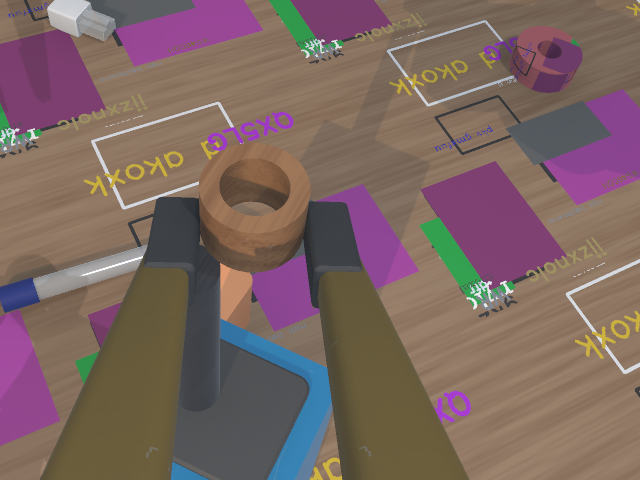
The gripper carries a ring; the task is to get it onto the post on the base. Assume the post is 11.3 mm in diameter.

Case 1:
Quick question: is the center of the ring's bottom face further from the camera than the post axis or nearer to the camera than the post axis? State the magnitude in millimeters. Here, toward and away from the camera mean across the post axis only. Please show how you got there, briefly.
Bottom at (252, 228), post at (190, 269)
Gap along the axis ≈ 11.4 mm
Pushed straight on, it lands at (250, 261)
Its miss has a component of 7.8 px further from the camera
Scale that way ≈ 4.56 px/mm
Offset = 7.8 / 4.56 = 1.7 mm
Final answer: 1.7 mm further

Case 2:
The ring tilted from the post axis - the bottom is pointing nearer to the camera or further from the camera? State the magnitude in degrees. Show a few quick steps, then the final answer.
Bottom at (252, 228)
10 mm back along its center line: (254, 196)
If it were straight, that would be at (254, 196)
The difference has a component of 0.0 px nearer to the camera
At about 4.85 px/mm, that's 0.0 / 4.85 = 0.0 mm
Its tail end leans asin(0.0 / 10) = 0° that way
Final answer: 0°

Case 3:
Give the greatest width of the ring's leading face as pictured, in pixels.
104

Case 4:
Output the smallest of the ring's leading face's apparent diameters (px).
86

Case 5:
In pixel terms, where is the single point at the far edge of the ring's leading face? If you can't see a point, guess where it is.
(251, 186)

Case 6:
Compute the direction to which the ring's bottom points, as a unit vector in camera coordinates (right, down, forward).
[-0.11, 0.53, 0.84]
